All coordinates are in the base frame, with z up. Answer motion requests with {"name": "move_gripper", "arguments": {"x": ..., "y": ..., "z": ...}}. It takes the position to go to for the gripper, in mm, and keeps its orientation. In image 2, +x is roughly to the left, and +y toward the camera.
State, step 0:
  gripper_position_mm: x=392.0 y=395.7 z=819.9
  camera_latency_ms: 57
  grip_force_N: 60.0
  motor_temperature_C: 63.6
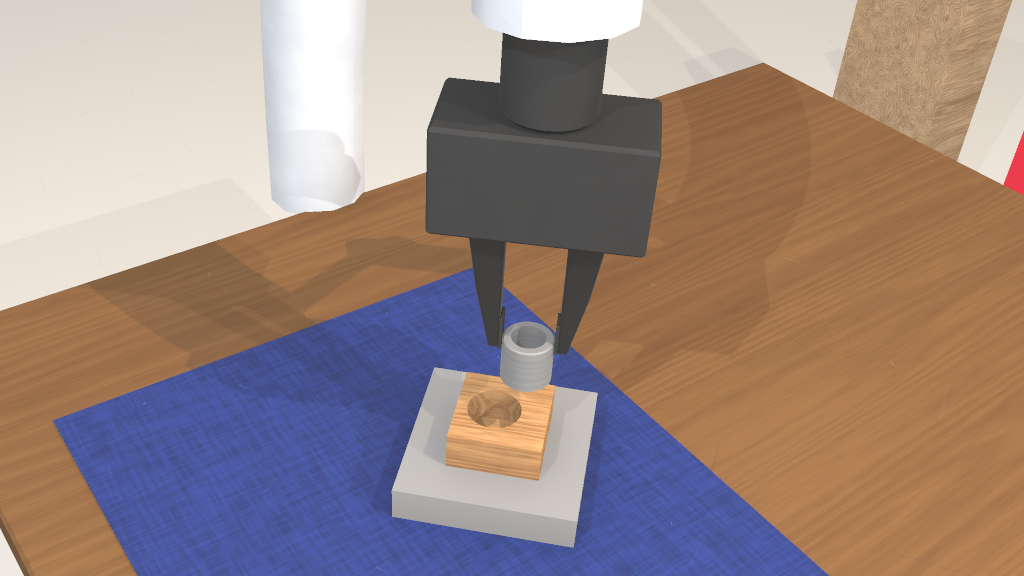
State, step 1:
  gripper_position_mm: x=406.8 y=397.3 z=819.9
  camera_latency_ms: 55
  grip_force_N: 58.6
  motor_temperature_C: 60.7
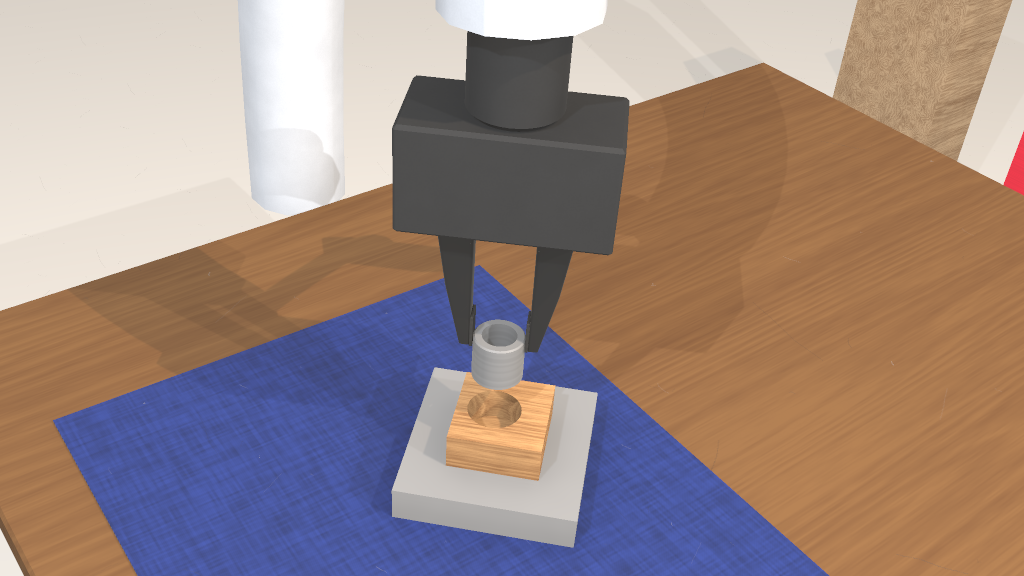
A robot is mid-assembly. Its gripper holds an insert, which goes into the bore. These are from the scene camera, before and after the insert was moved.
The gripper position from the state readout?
x=406.8 y=397.3 z=819.9
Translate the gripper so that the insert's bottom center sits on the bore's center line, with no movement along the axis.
{"name": "move_gripper", "arguments": {"x": 406.8, "y": 397.9, "z": 819.9}}
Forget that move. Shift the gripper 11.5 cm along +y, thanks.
{"name": "move_gripper", "arguments": {"x": 406.8, "y": 512.3, "z": 819.9}}
